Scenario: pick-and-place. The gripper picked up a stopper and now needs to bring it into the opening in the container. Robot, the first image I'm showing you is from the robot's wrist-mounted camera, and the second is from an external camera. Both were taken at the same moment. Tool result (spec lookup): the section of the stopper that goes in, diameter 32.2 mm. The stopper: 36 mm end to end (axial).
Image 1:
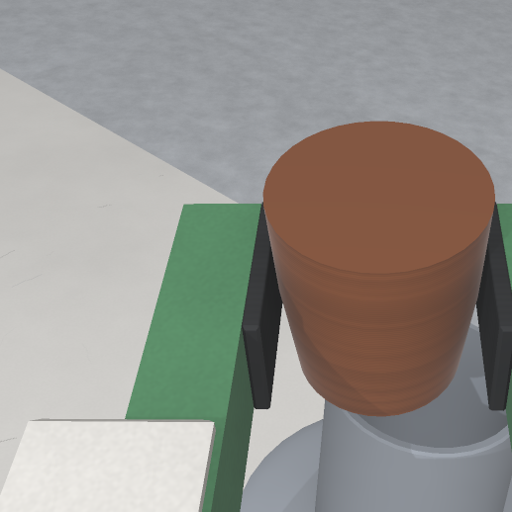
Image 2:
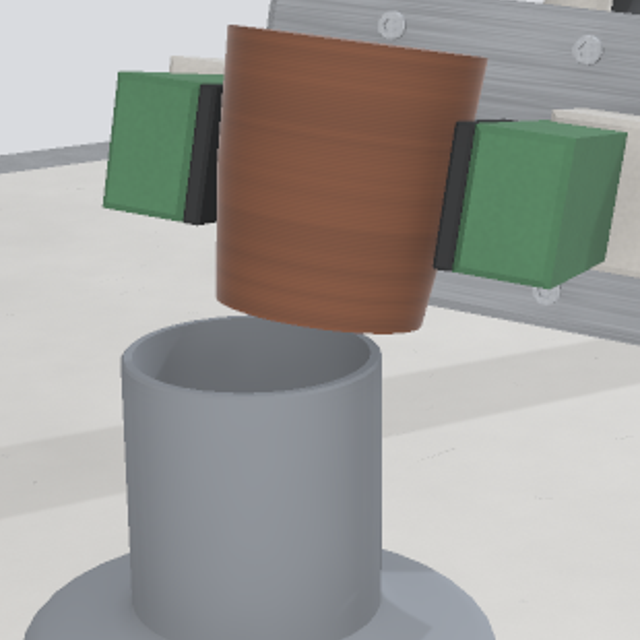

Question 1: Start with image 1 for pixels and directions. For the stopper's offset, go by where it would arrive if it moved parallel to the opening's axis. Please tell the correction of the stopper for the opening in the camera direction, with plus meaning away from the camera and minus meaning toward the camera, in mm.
+2.5 mm

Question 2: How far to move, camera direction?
2.5 mm away from the camera.

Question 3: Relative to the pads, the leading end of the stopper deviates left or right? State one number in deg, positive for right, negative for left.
0

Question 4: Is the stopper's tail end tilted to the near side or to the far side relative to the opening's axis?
Near side

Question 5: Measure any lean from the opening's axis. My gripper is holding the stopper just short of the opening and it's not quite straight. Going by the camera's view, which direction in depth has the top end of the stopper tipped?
Toward the camera

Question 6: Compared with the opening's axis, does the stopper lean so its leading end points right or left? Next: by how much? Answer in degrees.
4° right

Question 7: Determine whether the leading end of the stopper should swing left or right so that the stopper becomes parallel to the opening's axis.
Left
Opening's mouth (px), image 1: (428, 374)
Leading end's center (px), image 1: (379, 346)
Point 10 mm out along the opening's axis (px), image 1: (435, 331)
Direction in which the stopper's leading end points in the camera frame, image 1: [0.02, 0.80, 0.60]
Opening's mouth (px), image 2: (250, 352)
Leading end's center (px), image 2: (318, 310)
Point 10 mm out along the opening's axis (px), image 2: (249, 282)
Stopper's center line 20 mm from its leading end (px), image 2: (339, 163)
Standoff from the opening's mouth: 6.7 mm
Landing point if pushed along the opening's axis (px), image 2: (318, 357)
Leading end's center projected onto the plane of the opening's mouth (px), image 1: (375, 375)

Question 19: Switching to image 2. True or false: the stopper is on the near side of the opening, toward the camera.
True

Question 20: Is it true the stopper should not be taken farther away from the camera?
No
